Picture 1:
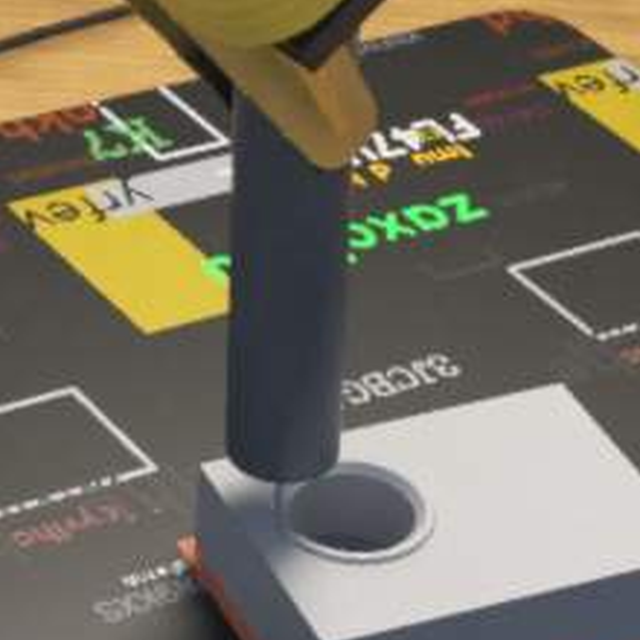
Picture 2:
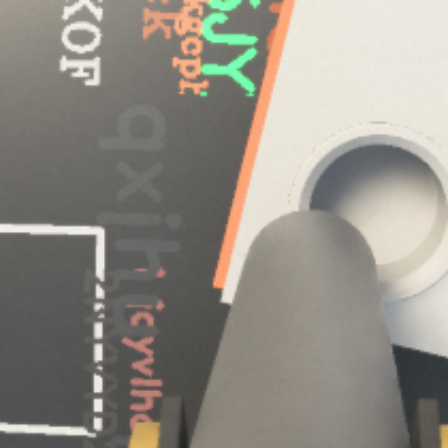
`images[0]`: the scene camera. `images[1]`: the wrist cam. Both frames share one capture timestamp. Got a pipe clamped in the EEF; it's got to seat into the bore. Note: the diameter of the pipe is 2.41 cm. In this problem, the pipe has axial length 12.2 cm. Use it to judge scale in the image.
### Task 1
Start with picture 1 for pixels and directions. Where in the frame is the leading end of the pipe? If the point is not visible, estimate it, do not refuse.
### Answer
[282, 447]

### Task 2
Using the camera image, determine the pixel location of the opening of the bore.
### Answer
[353, 506]

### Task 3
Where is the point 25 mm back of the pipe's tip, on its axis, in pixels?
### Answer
[285, 353]

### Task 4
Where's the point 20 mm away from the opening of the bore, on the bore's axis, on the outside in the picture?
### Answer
[361, 431]

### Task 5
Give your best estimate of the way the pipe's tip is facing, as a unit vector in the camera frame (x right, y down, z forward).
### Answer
[0.05, 0.82, 0.57]

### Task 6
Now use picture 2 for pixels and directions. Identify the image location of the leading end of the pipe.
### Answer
[310, 275]

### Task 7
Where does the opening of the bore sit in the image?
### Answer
[379, 215]

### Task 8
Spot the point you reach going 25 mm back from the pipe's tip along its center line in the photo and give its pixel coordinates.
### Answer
[308, 313]

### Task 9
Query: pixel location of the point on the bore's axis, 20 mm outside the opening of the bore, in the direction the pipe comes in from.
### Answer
[387, 232]

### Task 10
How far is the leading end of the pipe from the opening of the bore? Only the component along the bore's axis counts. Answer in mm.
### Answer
11.0 mm

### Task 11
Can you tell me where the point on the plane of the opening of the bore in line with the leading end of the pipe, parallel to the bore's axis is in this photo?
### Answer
[309, 263]

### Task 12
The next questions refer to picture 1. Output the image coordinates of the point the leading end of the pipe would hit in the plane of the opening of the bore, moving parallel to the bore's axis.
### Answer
[279, 488]

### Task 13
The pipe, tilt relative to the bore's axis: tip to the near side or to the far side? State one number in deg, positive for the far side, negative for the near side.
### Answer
+0.9

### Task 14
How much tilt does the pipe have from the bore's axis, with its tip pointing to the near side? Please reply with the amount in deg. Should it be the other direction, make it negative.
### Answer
-0.9

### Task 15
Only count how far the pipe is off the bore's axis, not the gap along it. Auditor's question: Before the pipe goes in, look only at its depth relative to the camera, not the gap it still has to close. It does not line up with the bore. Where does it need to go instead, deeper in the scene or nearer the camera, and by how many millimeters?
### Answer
Nearer the camera, 3.2 mm

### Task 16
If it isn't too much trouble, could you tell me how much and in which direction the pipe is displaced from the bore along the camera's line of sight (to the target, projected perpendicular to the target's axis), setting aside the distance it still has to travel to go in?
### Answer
3.2 mm away from the camera

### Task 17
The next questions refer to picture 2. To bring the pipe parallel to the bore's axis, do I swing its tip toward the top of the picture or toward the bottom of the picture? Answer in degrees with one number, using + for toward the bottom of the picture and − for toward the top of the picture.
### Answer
+2.3

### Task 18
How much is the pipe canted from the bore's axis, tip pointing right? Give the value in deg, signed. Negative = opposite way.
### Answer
+1.0
